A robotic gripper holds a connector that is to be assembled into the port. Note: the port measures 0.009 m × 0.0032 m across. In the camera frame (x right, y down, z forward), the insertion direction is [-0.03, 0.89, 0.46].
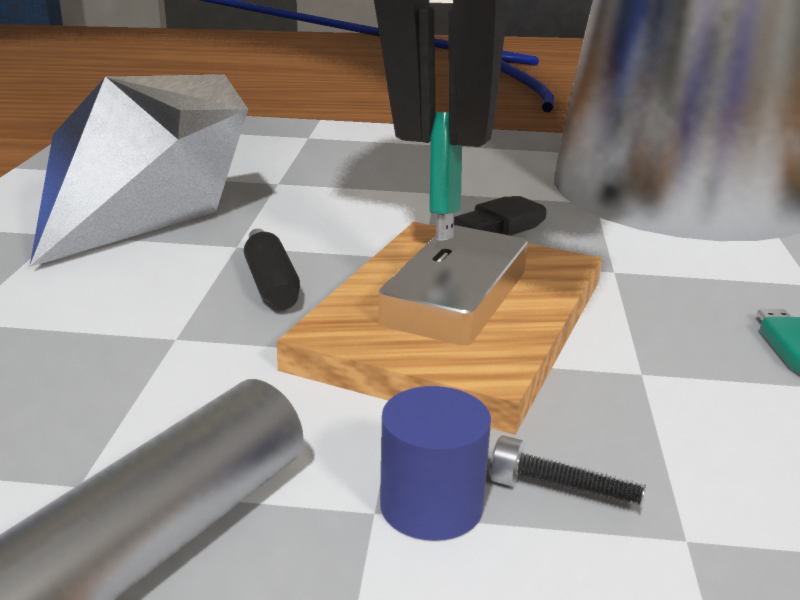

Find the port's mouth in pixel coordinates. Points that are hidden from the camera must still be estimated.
(442, 255)
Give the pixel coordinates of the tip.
(444, 238)
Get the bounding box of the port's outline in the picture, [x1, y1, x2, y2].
[432, 248, 451, 261]
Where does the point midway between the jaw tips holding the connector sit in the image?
(442, 141)
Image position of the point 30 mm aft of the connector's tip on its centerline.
(447, 122)
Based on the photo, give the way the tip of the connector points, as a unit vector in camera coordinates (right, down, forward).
[-0.01, 0.98, 0.19]
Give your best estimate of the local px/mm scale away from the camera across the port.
1.5
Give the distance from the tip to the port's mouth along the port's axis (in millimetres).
5.9 mm
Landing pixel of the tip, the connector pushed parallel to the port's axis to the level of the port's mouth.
(443, 259)
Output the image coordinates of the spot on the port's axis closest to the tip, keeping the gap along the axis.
(443, 234)
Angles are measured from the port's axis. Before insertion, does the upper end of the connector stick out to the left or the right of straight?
left
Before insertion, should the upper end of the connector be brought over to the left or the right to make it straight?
right
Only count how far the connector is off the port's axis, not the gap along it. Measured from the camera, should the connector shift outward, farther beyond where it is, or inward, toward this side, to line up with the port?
Outward
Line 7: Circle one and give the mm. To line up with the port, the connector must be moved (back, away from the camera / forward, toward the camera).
Back, away from the camera, 2.5 mm
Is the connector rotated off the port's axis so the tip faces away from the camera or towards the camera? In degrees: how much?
Towards, 17 deg
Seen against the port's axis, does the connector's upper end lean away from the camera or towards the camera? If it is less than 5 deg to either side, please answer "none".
Away
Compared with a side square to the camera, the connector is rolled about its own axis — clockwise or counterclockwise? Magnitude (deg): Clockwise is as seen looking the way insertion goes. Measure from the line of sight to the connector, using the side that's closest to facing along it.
Clockwise, 20 deg
